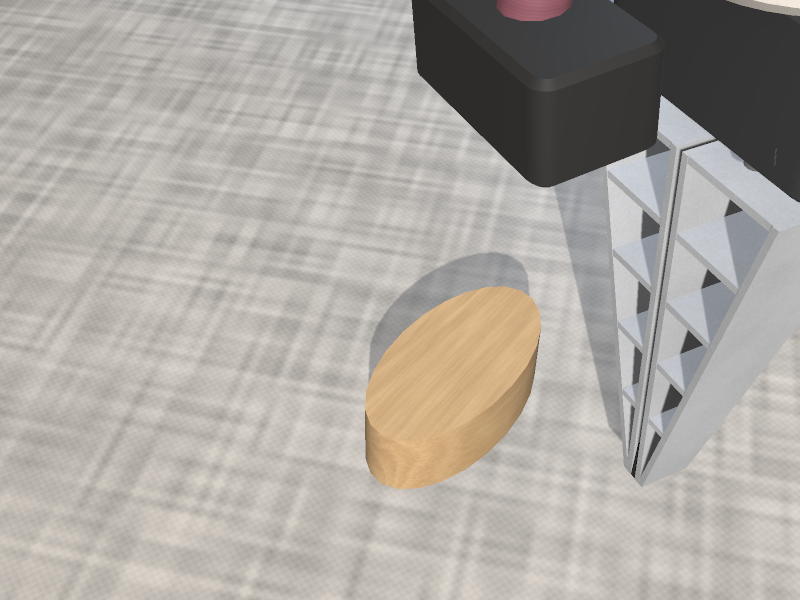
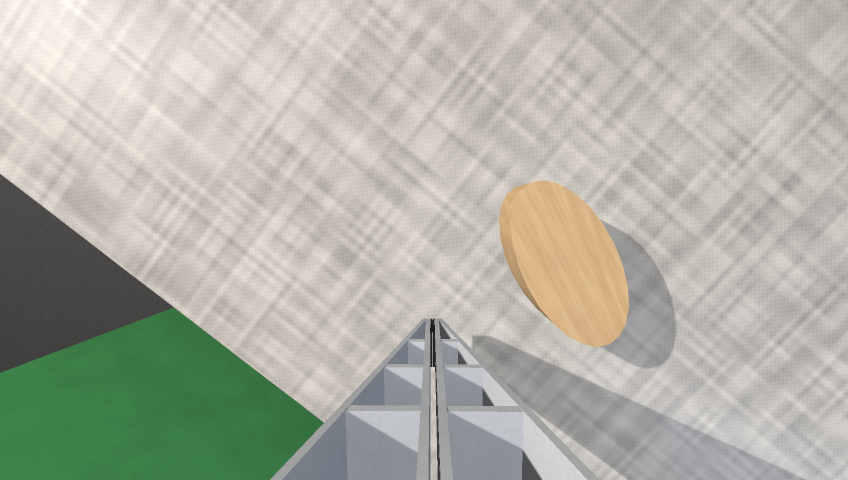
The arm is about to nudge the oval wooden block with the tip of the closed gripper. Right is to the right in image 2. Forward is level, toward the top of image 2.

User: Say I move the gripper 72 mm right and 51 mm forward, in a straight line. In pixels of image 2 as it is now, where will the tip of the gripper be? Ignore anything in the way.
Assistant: [588, 230]

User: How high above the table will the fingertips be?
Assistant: 16 mm

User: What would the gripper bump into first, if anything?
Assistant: The oval wooden block
